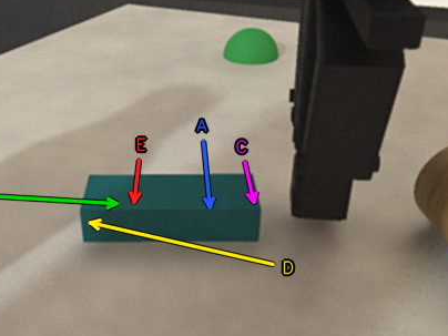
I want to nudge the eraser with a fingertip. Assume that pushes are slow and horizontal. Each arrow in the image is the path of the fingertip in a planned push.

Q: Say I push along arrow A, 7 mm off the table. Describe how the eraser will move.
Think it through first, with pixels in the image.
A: The push goes from (203, 141) to (209, 207).
In the image, it goes mostly down.
The center of mass is at (170, 206).
The push's line passes right of the center of mass.
Pushing down, right of the center of mass, turns it clockwise.
Answer: It slides, and turns clockwise by about 40° (seen from above).
